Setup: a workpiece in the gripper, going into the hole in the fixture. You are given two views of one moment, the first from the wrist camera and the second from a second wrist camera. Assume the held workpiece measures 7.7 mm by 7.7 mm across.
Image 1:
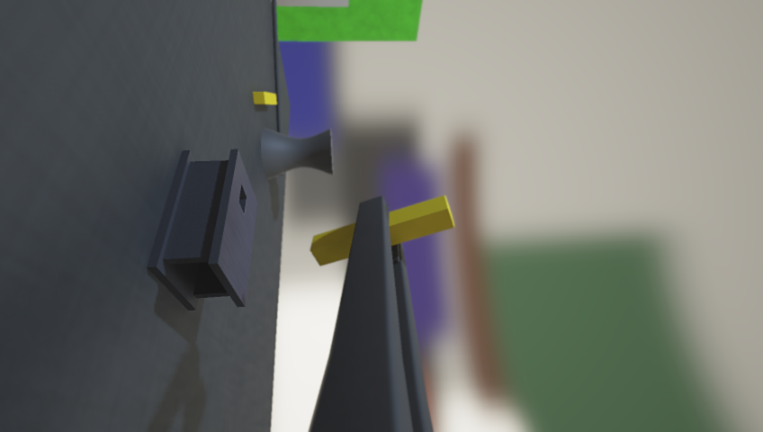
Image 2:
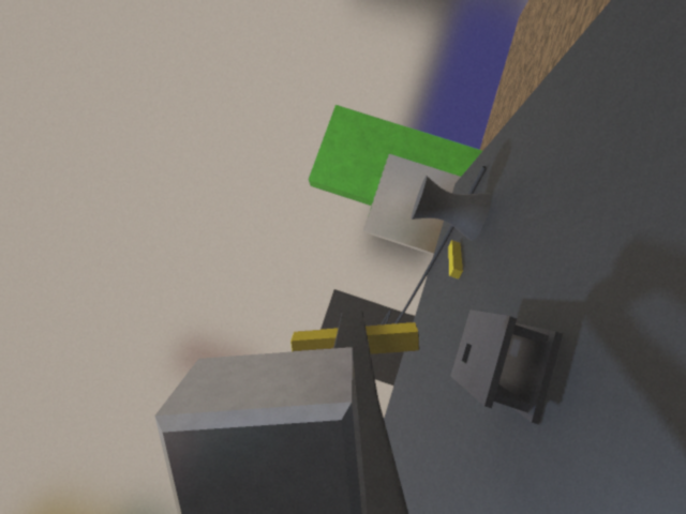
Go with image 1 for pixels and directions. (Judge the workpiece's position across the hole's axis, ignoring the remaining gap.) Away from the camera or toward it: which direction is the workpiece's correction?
Away from the camera.
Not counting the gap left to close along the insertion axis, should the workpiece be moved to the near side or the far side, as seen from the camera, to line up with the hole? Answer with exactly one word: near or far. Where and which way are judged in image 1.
far
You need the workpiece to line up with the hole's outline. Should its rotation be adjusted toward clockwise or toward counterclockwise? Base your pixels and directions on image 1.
It should be adjusted toward counterclockwise.
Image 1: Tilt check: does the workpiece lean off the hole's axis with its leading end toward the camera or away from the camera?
Away
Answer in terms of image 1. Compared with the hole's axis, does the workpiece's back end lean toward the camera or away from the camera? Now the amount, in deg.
Toward, 18 degrees
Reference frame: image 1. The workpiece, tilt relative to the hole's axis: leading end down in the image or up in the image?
Down
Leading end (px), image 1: [316, 251]
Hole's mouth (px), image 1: [243, 199]
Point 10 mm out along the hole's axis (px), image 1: [270, 198]
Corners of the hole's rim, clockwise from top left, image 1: [241, 183], [246, 197], [244, 214], [238, 201]
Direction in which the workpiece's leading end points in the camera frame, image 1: [-0.94, 0.29, 0.20]
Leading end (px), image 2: [417, 336]
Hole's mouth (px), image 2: [466, 353]
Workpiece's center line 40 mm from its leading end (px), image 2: [311, 344]
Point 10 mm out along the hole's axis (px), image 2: [444, 345]
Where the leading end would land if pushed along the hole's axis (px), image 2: [485, 359]
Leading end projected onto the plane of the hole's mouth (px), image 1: [236, 255]
